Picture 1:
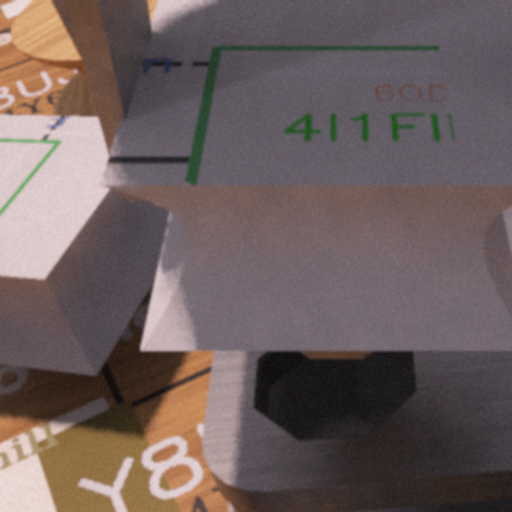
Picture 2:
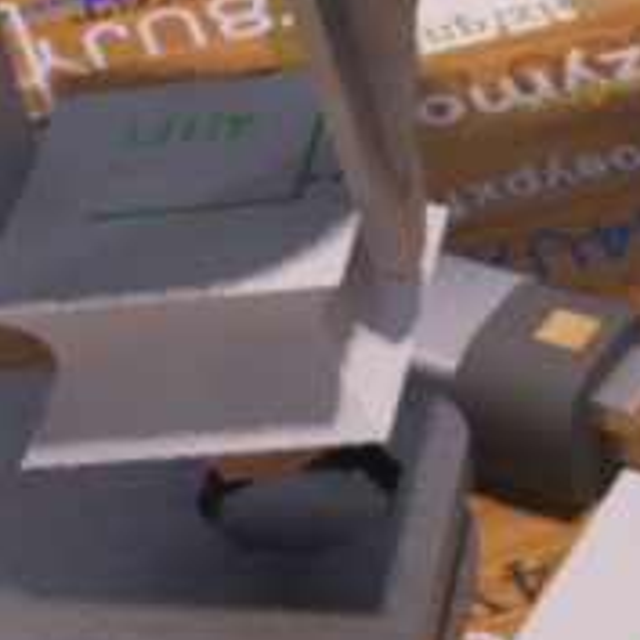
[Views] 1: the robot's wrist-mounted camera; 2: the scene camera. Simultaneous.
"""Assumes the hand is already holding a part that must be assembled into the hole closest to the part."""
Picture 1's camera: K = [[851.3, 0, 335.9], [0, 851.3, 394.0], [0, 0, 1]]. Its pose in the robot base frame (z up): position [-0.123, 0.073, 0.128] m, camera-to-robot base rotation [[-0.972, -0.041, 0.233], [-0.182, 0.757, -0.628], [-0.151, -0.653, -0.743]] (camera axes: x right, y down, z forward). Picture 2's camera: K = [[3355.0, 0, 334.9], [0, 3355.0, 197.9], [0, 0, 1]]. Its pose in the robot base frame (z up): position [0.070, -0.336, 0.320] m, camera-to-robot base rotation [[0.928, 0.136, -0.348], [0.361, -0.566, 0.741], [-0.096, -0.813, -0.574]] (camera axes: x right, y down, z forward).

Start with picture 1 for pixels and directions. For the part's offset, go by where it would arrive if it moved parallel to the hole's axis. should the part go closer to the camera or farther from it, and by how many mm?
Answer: closer to the camera, 1.9 mm
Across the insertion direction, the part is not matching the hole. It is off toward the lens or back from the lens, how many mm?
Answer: Back from the lens, 1.9 mm.
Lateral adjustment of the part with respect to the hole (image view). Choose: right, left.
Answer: Left
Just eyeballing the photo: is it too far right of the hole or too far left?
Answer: It's too far right.
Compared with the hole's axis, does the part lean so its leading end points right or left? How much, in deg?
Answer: 9° left
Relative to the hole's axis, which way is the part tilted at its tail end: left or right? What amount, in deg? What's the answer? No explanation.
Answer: 9° right
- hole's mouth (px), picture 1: [334, 374]
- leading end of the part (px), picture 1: [336, 313]
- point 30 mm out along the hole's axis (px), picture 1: [301, 232]
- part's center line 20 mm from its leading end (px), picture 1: [336, 210]
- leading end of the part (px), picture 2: [271, 431]
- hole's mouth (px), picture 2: [299, 487]
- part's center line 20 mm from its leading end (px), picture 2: [233, 314]
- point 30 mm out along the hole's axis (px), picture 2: [276, 313]
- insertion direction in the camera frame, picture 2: [0.10, 0.81, 0.57]
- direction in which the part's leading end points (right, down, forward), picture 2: [0.24, 0.81, 0.54]
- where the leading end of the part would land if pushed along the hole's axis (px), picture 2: [281, 496]
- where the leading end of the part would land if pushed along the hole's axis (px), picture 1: [346, 363]
